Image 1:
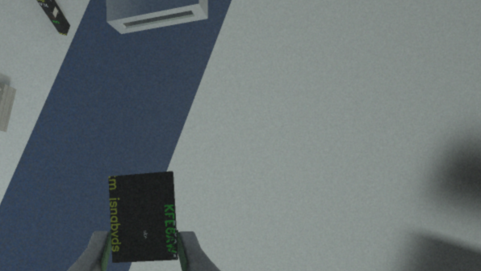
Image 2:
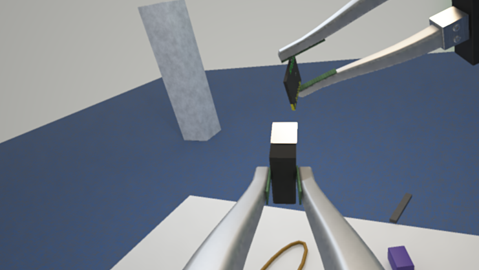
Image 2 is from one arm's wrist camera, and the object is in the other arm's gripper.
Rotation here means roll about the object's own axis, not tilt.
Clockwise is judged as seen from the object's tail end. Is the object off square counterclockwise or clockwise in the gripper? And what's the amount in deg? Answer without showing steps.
Counterclockwise, 11°

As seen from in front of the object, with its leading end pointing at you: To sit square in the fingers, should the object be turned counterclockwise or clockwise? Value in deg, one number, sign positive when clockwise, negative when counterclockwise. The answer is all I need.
-11

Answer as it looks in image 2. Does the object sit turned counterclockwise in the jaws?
No
